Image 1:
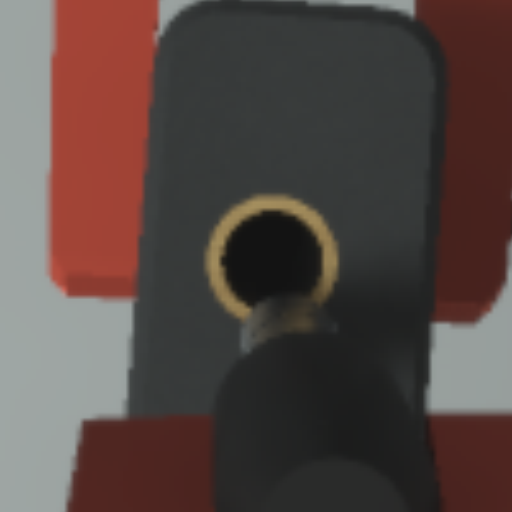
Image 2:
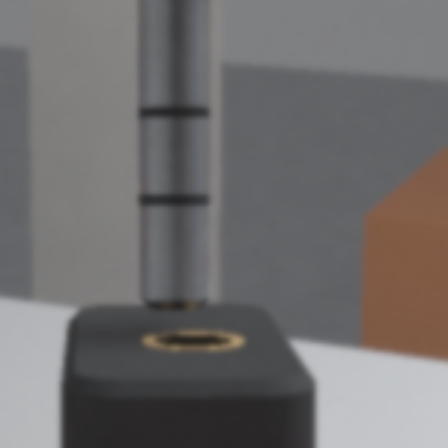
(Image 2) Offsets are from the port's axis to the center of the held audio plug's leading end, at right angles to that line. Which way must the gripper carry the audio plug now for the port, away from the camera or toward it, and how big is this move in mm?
Toward the camera, 4.7 mm.
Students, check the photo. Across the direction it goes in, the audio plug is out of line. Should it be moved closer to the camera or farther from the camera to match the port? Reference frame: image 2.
Closer
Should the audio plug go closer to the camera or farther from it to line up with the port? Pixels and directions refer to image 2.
Closer
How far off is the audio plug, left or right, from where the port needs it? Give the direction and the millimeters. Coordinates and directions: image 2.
1.6 mm left
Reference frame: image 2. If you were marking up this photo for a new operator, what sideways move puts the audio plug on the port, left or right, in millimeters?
Right, 1.6 mm
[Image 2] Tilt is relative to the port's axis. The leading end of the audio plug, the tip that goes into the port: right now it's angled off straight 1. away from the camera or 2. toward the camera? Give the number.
2
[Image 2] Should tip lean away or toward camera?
away
